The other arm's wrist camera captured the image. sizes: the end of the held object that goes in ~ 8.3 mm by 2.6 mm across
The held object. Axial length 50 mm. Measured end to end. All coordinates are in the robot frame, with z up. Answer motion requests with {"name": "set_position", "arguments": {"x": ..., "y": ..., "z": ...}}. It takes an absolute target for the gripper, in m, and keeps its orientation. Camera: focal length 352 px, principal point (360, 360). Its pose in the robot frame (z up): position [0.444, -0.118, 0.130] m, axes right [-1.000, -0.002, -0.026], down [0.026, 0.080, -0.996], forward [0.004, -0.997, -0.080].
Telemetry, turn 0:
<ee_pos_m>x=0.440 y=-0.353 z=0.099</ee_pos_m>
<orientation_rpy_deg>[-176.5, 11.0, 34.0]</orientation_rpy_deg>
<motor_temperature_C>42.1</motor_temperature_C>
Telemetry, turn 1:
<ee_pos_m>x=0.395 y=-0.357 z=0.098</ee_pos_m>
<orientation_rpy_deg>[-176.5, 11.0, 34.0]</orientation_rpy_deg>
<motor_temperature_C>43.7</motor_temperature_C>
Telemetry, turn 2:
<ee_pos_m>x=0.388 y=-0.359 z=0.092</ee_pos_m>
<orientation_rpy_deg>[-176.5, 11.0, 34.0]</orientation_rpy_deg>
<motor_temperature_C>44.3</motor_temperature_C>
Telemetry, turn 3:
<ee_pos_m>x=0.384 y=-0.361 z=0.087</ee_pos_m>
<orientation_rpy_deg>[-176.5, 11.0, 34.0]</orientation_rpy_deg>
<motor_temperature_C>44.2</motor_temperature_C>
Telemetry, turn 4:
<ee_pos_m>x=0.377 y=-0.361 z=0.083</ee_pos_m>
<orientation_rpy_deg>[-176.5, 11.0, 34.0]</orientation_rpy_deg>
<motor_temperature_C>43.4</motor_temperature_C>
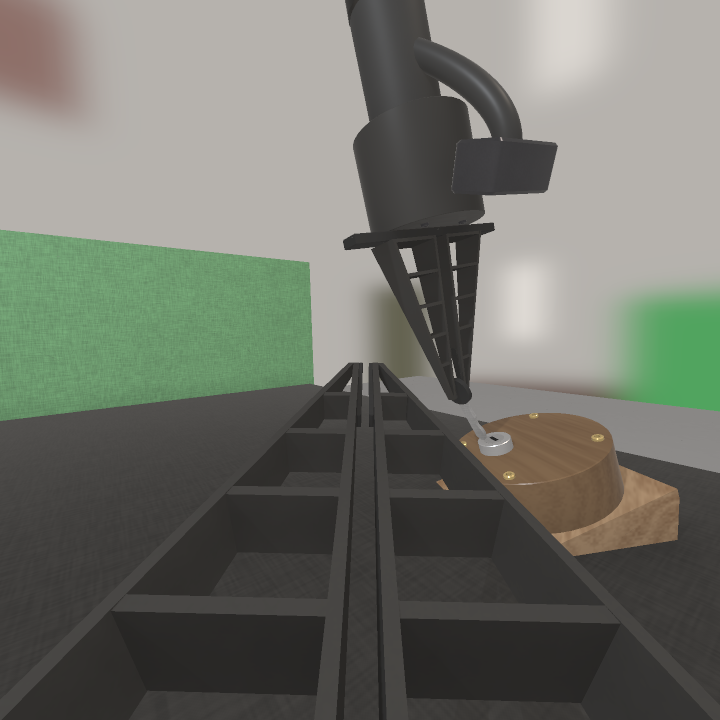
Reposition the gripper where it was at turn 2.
{"name": "set_position", "arguments": {"x": 0.388, "y": -0.359, "z": 0.092}}
